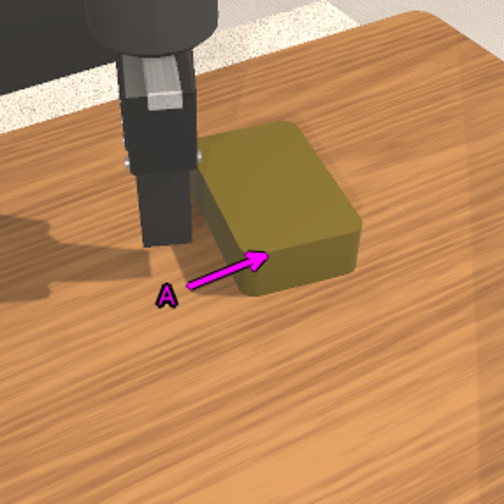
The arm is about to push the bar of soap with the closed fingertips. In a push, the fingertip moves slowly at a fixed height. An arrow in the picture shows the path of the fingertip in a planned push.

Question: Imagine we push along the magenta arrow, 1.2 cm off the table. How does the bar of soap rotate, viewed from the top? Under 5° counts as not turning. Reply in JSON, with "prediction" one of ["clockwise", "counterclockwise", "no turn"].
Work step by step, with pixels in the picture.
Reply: The push goes from (190, 286) to (263, 256).
In the picture, it goes mostly right.
The center of mass is at (270, 203).
The push's line passes below the center of mass.
Pushing right, below the center of mass, turns it counterclockwise.
Answer: {"prediction": "counterclockwise"}
